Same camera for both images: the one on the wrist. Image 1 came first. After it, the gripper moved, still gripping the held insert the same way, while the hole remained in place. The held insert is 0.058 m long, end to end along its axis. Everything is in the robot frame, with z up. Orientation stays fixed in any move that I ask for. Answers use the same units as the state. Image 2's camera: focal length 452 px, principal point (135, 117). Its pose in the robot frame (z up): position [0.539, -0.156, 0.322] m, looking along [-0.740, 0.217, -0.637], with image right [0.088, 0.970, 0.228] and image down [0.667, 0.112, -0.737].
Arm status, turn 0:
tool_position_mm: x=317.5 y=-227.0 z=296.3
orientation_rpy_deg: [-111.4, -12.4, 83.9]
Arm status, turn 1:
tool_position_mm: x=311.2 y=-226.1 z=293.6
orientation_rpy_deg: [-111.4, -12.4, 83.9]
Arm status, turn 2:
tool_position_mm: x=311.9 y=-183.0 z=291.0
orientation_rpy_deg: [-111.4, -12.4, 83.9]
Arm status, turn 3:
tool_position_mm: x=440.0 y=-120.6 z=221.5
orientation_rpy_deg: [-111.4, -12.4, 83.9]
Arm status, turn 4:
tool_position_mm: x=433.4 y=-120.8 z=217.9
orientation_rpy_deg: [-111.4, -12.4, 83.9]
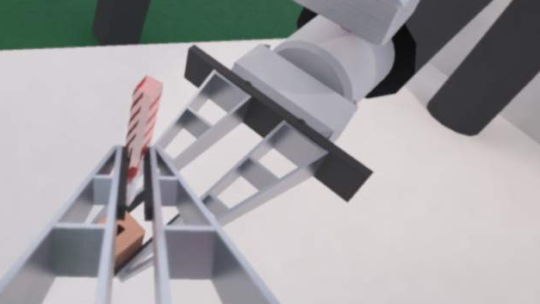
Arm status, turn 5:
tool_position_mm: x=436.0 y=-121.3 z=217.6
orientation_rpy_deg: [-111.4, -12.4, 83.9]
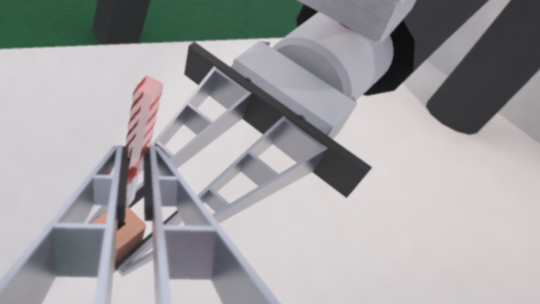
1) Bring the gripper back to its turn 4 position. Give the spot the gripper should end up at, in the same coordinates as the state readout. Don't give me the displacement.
x=433.4 y=-120.8 z=217.9
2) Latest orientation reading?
[-111.4, -12.4, 83.9]
